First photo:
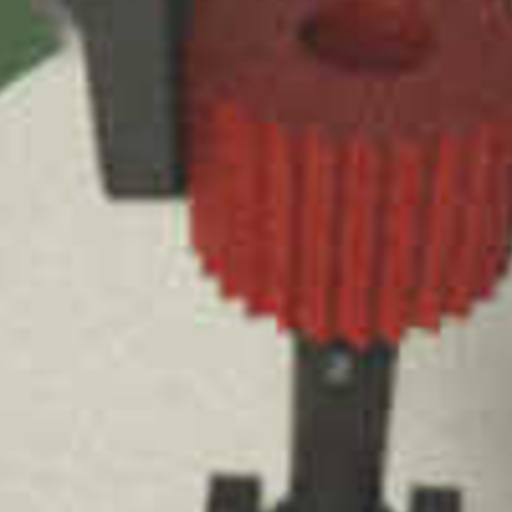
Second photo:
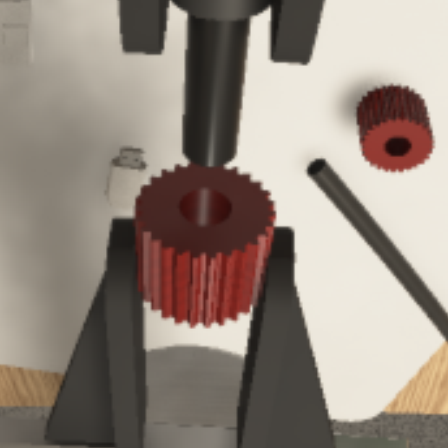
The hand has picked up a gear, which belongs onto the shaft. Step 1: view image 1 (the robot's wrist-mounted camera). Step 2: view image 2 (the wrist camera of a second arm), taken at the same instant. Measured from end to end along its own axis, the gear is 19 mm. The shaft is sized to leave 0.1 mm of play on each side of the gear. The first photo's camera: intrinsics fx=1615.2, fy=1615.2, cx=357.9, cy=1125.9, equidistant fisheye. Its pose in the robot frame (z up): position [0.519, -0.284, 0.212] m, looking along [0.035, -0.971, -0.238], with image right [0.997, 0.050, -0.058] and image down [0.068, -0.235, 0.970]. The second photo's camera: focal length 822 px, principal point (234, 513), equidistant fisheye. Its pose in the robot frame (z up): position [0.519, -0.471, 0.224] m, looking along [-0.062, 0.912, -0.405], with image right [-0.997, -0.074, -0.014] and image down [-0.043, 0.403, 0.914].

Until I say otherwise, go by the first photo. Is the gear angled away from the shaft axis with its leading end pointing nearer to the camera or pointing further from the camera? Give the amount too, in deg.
0°

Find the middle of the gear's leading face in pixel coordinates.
(353, 229)

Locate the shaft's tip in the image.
(346, 330)

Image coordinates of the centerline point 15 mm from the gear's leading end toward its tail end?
(364, 78)

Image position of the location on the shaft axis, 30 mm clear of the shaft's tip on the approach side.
(367, 39)

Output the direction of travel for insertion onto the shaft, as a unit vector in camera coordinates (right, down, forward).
[-0.05, 0.24, 0.97]

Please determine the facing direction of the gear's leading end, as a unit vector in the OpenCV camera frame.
[-0.05, 0.23, 0.97]

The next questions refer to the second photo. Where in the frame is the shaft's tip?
(209, 155)

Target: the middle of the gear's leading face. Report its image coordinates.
(205, 207)

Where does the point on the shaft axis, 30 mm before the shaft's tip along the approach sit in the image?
(201, 275)

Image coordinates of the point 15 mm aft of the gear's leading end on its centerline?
(201, 264)

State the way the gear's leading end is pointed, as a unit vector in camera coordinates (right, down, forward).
[0.07, -0.41, -0.91]

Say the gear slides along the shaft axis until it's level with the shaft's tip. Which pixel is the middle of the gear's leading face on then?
(209, 156)

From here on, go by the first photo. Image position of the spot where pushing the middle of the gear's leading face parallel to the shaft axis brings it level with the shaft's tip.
(346, 331)
